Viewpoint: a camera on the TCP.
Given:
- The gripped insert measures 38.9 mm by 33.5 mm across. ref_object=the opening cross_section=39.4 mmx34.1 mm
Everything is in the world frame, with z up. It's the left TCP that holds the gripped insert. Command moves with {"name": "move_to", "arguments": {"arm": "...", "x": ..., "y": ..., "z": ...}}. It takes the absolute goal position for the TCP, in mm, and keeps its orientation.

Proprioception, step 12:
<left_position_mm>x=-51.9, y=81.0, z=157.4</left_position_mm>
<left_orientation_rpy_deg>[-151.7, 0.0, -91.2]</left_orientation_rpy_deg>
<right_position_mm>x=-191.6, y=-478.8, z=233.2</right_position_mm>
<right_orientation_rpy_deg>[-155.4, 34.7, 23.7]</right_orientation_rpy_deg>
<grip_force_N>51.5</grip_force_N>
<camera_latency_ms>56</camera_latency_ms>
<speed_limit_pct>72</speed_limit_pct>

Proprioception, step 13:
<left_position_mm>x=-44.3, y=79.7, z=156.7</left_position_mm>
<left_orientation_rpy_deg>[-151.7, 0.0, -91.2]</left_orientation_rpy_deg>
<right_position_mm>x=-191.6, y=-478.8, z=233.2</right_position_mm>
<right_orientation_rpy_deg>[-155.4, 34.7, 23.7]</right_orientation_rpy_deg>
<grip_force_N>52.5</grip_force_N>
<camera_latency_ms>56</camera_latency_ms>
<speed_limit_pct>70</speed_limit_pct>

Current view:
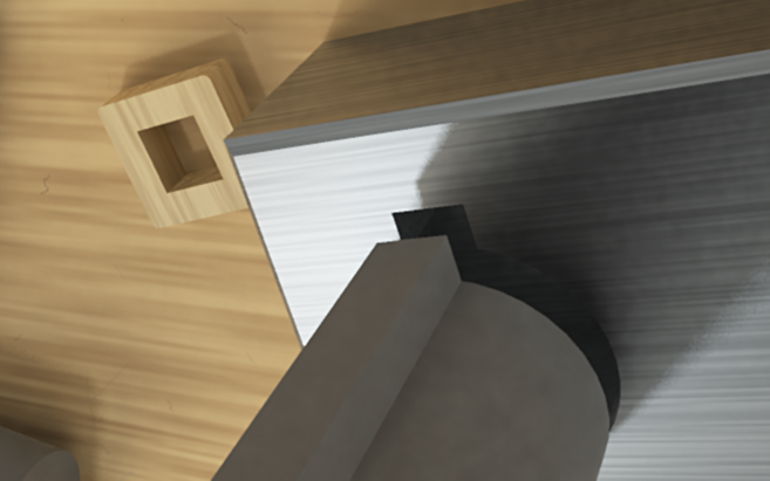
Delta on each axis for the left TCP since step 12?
x=7.6, y=-1.3, z=-0.7
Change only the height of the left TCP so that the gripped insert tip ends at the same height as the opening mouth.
{"name": "move_to", "arguments": {"arm": "left", "x": -44.3, "y": 79.7, "z": 149.8}}
